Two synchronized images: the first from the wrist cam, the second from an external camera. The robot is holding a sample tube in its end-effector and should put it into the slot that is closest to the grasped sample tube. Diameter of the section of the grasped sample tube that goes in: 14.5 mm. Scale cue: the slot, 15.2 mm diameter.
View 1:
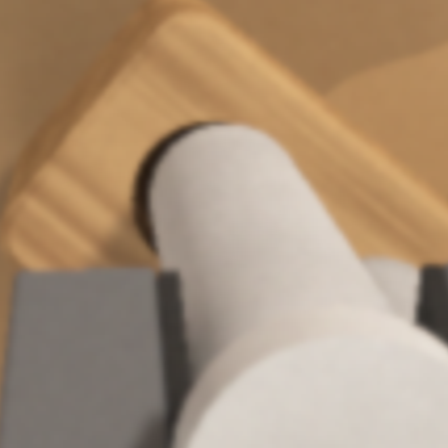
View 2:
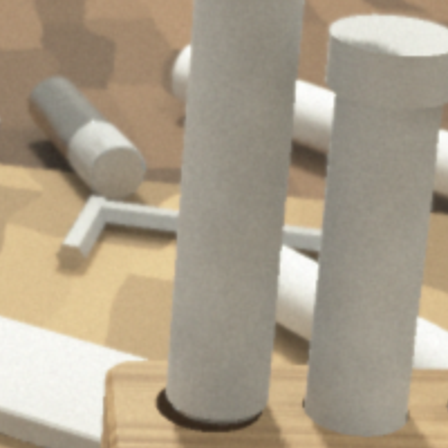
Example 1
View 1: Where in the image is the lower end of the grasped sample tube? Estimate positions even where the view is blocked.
(225, 198)

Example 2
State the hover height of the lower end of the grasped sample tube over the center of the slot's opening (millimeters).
0.1 mm

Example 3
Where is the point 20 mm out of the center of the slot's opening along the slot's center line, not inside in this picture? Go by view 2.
(219, 275)

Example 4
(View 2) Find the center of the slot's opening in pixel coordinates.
(208, 405)

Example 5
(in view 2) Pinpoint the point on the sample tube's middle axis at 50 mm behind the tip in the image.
(243, 66)

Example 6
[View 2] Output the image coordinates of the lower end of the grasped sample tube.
(216, 400)

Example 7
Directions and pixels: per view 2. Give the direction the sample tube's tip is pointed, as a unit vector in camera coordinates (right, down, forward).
[-0.06, 0.95, 0.30]

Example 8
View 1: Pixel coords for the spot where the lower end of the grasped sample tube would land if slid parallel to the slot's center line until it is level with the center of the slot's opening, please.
(225, 197)

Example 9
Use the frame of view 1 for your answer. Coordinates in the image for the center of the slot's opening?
(209, 198)

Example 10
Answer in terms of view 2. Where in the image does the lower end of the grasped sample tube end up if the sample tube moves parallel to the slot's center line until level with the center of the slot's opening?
(216, 401)

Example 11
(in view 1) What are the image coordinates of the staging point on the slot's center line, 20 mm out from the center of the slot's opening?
(221, 233)

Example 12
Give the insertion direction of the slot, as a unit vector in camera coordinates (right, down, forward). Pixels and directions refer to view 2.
[-0.06, 0.95, 0.30]

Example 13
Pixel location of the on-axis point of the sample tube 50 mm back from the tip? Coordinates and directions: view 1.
(268, 302)

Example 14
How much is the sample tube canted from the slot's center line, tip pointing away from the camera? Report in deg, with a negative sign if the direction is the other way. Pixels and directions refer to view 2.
0

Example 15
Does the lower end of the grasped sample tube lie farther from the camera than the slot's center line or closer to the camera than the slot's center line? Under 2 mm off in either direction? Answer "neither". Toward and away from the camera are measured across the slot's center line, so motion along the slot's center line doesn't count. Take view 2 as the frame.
neither
